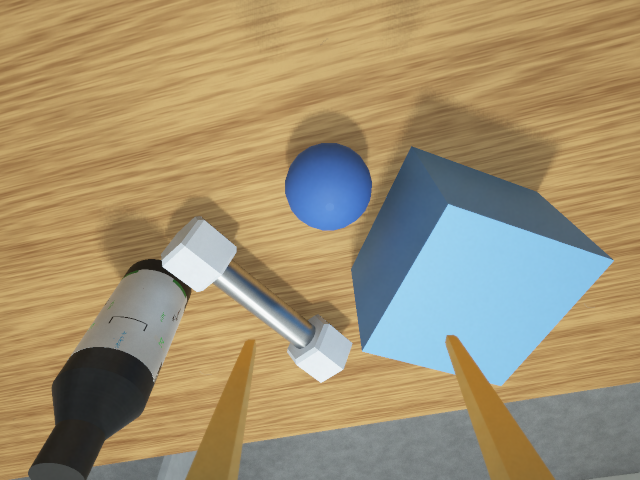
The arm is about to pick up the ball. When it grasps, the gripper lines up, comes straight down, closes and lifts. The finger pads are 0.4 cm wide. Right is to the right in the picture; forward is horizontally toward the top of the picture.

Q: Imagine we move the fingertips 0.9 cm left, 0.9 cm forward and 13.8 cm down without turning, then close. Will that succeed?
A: No.

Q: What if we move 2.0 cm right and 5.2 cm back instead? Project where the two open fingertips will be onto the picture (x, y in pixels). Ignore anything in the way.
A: (313, 432) and (472, 428)

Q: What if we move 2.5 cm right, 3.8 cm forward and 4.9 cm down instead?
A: (325, 183) and (489, 179)

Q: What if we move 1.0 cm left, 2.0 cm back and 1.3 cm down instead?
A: (238, 355) and (402, 351)

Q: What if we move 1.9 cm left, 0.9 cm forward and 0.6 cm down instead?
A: (201, 311) and (391, 307)

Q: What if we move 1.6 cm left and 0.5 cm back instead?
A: (211, 354) and (398, 350)

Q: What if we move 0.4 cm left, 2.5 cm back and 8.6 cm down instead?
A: (270, 261) and (387, 258)

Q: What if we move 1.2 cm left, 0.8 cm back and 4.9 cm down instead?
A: (243, 276) and (386, 273)

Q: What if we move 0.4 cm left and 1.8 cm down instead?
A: (252, 307) and (423, 303)
